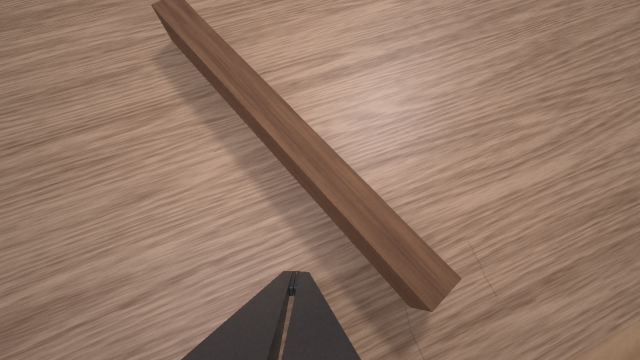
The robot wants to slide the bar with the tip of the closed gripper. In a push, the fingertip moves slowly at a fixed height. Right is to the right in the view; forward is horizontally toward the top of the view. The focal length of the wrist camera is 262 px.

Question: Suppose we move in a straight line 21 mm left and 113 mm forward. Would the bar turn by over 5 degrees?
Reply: No.

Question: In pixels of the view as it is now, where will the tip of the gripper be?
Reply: (270, 92)

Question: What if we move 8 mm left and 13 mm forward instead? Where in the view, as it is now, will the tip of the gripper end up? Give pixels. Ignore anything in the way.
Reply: (281, 246)
